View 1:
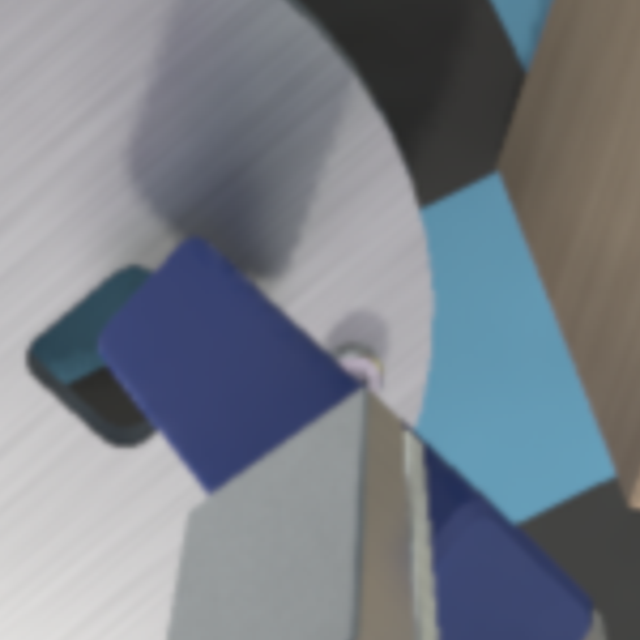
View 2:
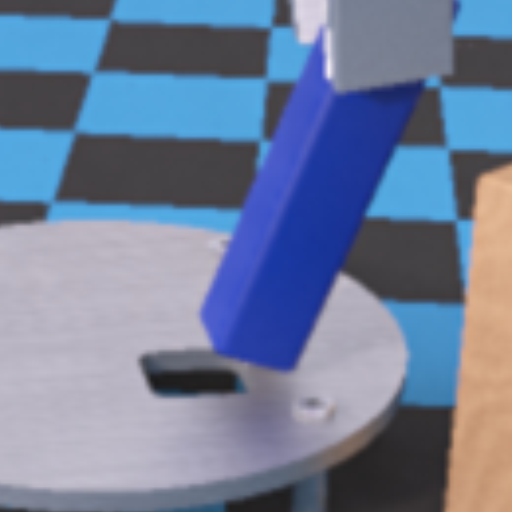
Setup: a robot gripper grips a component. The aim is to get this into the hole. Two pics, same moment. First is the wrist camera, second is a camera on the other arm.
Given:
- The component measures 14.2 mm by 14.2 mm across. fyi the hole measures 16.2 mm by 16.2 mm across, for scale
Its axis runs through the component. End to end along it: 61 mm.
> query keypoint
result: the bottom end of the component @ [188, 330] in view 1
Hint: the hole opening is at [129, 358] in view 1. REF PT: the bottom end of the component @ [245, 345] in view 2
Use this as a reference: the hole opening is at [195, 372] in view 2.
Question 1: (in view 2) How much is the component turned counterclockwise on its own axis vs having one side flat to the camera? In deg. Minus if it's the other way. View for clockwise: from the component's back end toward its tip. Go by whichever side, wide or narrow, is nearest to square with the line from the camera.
22
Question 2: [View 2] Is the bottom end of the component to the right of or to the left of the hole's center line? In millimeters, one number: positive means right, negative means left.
7.4
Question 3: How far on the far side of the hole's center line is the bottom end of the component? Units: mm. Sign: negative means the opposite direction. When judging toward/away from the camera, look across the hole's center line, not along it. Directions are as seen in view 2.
1.9
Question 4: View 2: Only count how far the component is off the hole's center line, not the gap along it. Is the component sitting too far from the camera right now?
Yes
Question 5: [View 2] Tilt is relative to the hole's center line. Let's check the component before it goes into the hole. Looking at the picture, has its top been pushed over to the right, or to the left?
Right
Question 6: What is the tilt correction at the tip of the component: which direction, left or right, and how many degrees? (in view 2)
Right, 20°
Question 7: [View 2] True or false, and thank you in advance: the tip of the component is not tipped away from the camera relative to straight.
True
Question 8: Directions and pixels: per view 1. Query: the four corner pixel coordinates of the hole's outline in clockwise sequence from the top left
[11, 357], [136, 252], [247, 358], [124, 460]
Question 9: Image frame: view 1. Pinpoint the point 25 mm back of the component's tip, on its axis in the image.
[281, 430]
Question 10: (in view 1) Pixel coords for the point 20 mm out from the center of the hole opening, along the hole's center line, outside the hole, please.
[130, 491]
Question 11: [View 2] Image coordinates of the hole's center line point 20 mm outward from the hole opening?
[198, 252]
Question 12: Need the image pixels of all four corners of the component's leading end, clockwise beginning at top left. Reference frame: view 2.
[200, 317], [272, 337], [290, 374], [216, 354]
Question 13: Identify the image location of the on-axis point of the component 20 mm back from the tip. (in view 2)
[295, 231]
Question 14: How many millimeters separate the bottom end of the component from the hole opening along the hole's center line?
3.9 mm
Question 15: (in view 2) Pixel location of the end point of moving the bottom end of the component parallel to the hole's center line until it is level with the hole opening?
[244, 368]
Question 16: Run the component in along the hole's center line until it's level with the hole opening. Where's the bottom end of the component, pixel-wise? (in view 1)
[187, 307]
